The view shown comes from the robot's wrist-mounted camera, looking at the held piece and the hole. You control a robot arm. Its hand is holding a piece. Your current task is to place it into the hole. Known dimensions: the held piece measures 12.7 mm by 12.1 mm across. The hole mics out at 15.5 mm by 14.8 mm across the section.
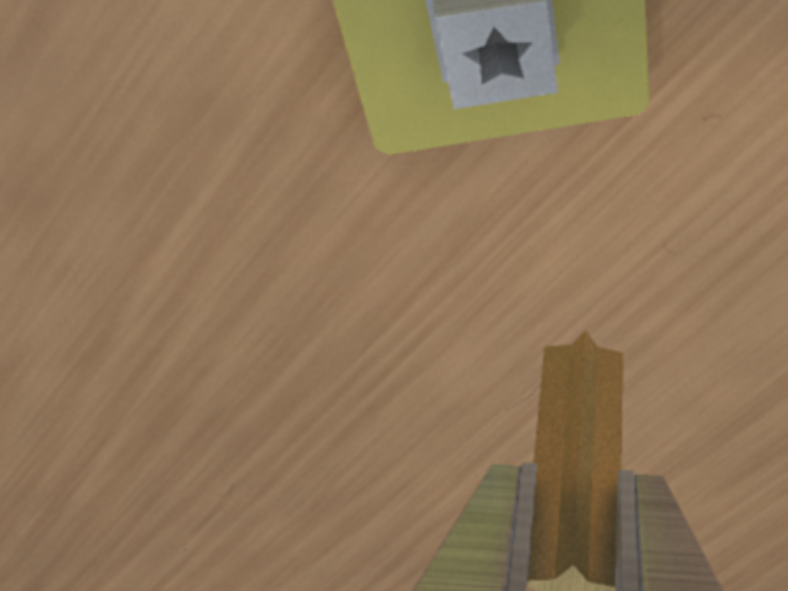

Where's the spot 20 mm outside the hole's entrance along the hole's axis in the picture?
(507, 114)
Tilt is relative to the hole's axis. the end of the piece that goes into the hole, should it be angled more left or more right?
left
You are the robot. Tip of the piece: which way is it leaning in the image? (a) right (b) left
a
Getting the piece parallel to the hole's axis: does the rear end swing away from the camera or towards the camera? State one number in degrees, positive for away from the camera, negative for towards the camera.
4
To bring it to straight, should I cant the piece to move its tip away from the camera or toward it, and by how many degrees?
Tip toward the camera, 4°
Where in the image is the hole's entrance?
(498, 57)
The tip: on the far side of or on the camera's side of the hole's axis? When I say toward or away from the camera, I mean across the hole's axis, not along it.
Far side
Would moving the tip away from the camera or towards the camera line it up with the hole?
Towards
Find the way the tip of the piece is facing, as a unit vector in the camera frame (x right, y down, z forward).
[0.03, -0.62, 0.78]
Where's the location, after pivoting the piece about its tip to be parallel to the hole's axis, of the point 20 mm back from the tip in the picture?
(603, 465)
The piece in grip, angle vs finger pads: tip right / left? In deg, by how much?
0 degrees
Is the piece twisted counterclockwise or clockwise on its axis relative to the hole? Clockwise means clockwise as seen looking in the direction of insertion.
Clockwise
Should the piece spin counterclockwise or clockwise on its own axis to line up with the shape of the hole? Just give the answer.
Counterclockwise
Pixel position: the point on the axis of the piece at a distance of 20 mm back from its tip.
(577, 462)
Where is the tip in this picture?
(582, 358)
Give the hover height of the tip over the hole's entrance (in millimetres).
81.3
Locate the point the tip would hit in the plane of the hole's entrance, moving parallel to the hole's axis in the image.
(526, 66)
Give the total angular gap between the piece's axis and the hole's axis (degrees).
11
